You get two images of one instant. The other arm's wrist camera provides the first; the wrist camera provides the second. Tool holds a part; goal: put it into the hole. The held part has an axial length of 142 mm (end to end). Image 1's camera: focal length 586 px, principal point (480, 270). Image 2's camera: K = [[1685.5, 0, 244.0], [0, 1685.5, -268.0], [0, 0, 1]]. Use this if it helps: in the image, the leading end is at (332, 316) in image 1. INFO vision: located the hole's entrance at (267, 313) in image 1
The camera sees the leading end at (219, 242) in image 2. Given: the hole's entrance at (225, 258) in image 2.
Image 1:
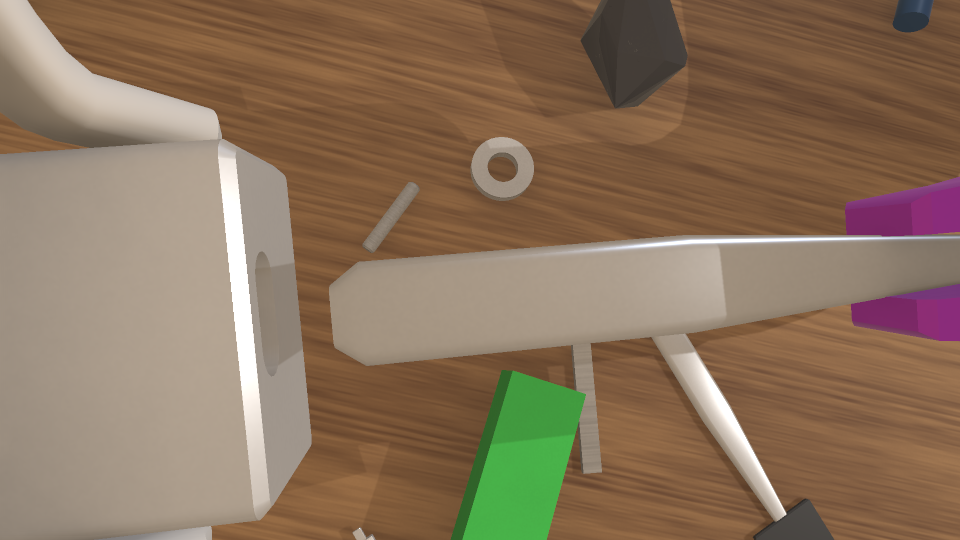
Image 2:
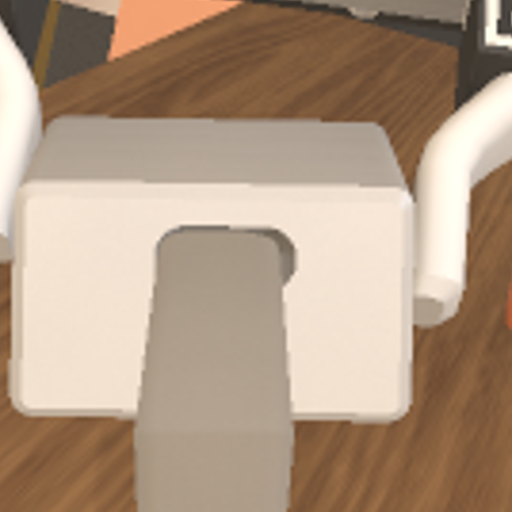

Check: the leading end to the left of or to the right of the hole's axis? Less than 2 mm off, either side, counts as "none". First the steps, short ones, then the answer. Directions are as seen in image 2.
Leading end at (219, 242), hole at (225, 258)
Gap along the axis ≈ 10.0 mm
Pushed straight in, it lands at (219, 218)
Its miss has a component of 6.0 px to the left
Scale that way ≈ 7.99 px/mm
Offset = 6.0 / 7.99 = 0.8 mm
Answer: none

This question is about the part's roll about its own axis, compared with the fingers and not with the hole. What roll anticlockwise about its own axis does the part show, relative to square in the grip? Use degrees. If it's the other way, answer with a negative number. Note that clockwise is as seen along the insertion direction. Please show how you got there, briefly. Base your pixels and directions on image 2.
Across its leading end, its midline runs from (183, 241) to (255, 243)
Square in the fingers, that would run from (183, 241) to (255, 242)
So it's rolled about 0°
Answer: 0

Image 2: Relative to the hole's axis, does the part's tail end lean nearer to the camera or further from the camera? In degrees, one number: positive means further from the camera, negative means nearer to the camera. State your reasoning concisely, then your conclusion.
If it were straight, the part would be seen about 17° from end-on
It's seen about 19° from end-on
Its tail end leans 19 - 17 = 2° further from the camera, so its leading end points nearer to the camera
Answer: 2

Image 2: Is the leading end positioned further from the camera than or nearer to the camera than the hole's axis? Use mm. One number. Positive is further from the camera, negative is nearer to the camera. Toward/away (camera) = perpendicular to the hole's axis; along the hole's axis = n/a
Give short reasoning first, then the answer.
Image 2: leading end at (219, 242), hole at (225, 258)
Image 1: leading end at (332, 316), hole at (267, 313)
Let g be the gap along the axis, d the offset away from image 2's camera, and s the offset to the right in image 2
s ≈ -0.8 mm
In image 2 it looks -1.9 mm out along the axis: 0.3 g + 0.95 d + 0.01 s = -1.9
In image 1 it looks 8.2 mm out along the axis: 0.96 g + 0.27 d - 0.02 s = 8.2
Solving: g = 10.0 mm, d = -5.1 mm
Answer: -5.1
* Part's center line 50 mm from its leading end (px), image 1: (683, 284)
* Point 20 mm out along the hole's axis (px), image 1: (408, 300)
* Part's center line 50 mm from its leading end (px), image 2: (214, 430)
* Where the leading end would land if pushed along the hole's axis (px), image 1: (257, 323)

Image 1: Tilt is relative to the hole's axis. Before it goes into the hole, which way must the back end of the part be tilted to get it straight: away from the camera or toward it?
The back end must be tilted 2° toward the camera.

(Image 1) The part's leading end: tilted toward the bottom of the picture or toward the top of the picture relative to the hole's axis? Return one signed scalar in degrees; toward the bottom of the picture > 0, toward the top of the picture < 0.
0
